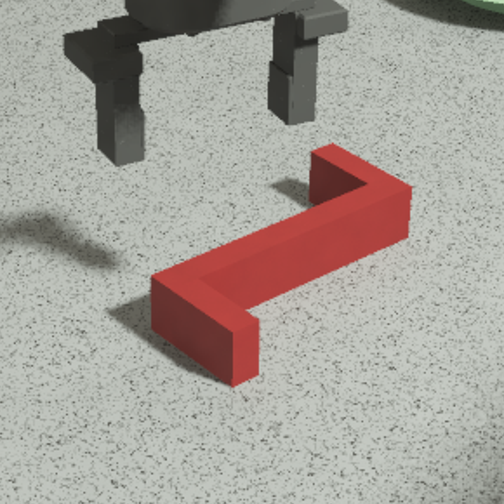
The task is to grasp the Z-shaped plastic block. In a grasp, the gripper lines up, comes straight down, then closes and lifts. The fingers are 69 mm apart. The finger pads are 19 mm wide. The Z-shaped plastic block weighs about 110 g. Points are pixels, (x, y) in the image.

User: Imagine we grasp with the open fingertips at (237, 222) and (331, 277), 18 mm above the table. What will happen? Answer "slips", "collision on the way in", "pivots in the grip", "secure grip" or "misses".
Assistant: secure grip
